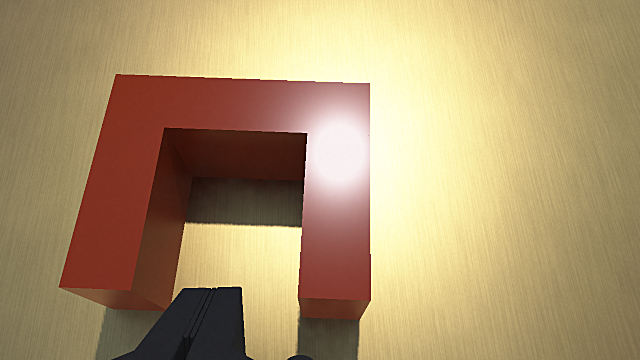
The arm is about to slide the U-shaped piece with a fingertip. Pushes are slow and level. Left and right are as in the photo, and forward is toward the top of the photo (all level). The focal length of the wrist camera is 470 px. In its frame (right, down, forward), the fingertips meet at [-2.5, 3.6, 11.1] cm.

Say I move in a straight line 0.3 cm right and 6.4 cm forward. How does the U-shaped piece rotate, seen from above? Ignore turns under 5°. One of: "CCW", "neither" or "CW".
neither

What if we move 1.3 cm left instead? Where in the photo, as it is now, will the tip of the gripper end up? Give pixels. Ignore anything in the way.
[158, 333]

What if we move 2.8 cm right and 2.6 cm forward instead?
[331, 227]
